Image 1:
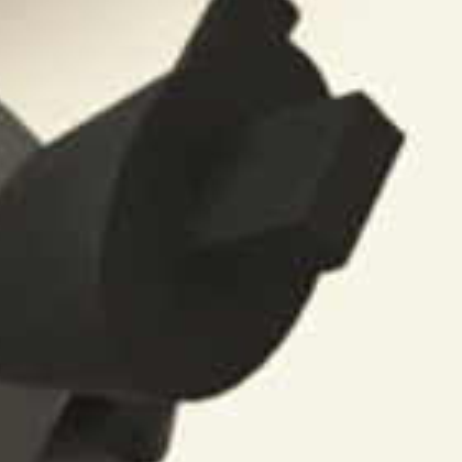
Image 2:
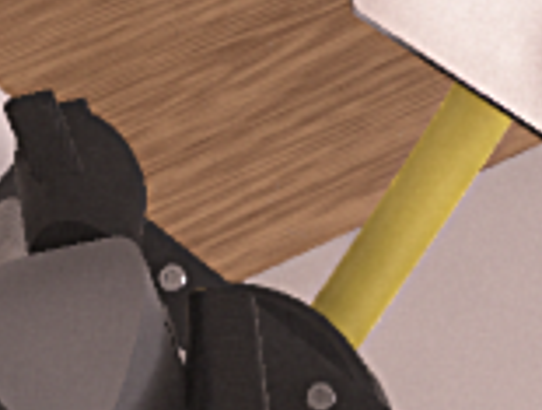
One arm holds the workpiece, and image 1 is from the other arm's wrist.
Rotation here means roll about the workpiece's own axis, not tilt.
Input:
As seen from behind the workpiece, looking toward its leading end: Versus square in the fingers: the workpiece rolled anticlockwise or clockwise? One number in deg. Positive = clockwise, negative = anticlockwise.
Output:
-16

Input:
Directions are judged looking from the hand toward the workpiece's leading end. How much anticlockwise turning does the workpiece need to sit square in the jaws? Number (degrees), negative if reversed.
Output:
-16

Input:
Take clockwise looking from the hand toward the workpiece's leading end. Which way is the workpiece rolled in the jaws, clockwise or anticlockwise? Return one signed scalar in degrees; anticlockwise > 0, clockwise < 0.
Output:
16

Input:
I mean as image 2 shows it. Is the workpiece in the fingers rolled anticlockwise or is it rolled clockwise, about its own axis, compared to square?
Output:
Anticlockwise
